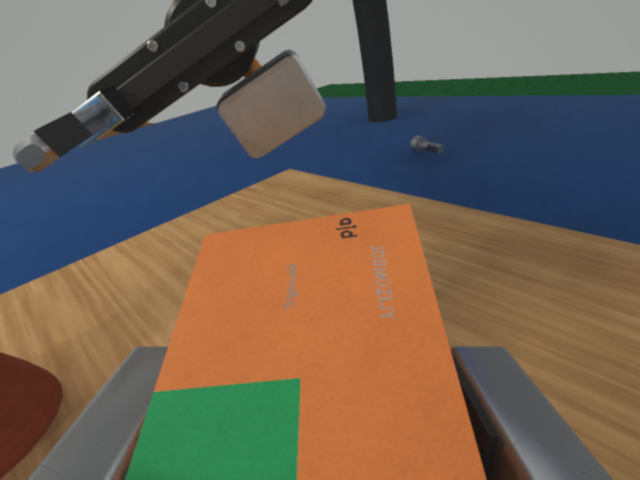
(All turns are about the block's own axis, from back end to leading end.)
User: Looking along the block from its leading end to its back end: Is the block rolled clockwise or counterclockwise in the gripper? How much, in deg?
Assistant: 11° clockwise

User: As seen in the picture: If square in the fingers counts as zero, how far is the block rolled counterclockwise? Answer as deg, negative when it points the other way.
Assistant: 11

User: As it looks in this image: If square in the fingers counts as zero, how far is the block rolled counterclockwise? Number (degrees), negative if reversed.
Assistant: 11

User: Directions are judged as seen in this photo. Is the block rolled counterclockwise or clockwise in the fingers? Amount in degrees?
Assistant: 11° counterclockwise
